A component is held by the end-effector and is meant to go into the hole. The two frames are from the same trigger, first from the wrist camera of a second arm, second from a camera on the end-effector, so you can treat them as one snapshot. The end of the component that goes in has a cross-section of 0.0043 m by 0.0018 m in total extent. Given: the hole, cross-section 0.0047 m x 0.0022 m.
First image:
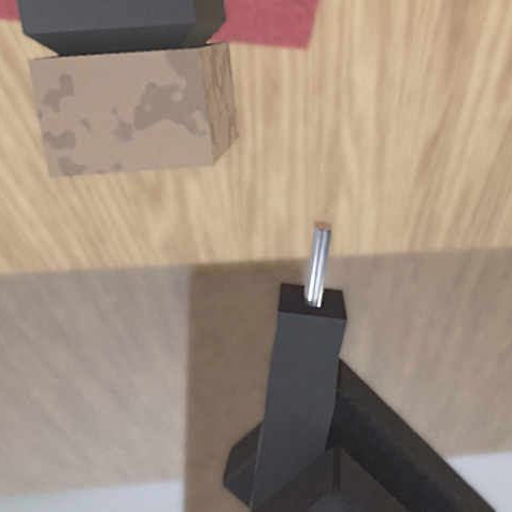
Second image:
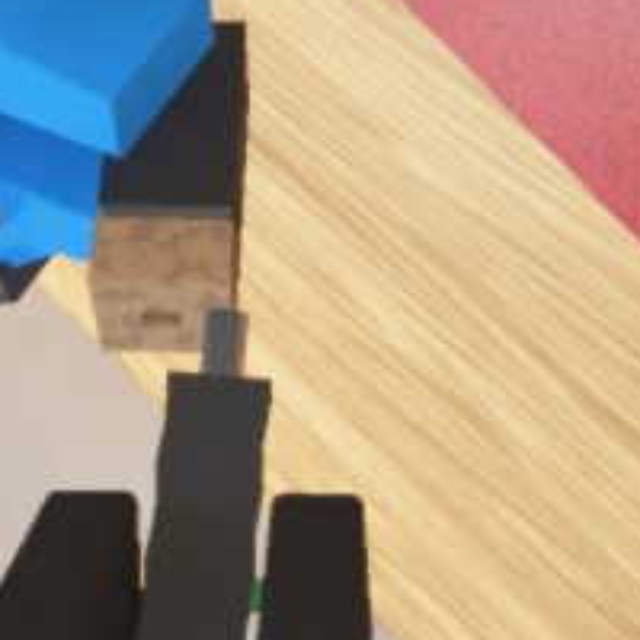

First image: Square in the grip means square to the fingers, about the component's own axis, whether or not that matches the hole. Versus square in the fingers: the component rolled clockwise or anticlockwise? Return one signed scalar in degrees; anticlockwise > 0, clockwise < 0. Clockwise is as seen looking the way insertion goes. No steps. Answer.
-3
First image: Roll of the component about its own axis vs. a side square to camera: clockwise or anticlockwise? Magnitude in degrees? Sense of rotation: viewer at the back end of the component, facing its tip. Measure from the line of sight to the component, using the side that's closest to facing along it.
3° clockwise
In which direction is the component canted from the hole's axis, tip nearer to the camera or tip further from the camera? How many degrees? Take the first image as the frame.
1° further
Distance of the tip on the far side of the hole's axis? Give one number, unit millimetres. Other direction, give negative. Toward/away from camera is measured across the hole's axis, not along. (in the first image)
6.1
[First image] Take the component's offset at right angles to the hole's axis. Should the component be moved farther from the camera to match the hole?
No
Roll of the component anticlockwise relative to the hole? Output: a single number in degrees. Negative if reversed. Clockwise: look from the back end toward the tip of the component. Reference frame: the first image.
-3
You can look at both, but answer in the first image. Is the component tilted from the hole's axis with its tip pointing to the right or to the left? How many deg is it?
13° right
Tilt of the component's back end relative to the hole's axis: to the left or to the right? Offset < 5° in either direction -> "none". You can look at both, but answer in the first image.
Left
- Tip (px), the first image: [323, 225]
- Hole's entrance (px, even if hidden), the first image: [155, 154]
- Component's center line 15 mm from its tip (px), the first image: [302, 364]
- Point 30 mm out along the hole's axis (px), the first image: [198, 460]
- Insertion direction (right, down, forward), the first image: [-0.06, -0.96, -0.26]
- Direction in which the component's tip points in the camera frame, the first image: [0.16, -0.97, -0.19]
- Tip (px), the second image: [227, 313]
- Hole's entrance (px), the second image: [163, 318]
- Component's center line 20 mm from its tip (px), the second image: [207, 508]
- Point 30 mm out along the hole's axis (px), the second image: [141, 561]
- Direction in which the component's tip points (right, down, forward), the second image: [0.07, -0.94, 0.33]
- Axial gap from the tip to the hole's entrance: 9.7 mm
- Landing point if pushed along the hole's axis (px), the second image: [232, 237]
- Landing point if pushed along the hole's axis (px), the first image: [314, 130]
